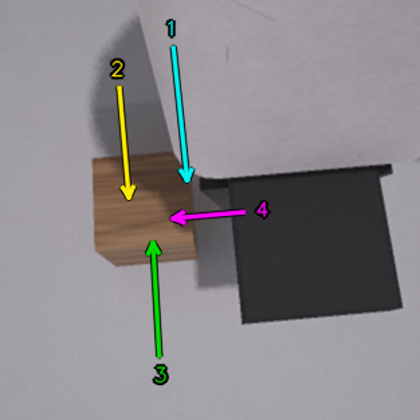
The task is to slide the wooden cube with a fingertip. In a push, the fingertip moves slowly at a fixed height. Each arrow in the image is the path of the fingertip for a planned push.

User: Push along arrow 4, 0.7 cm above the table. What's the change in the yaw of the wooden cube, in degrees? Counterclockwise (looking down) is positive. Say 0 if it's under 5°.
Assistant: 0
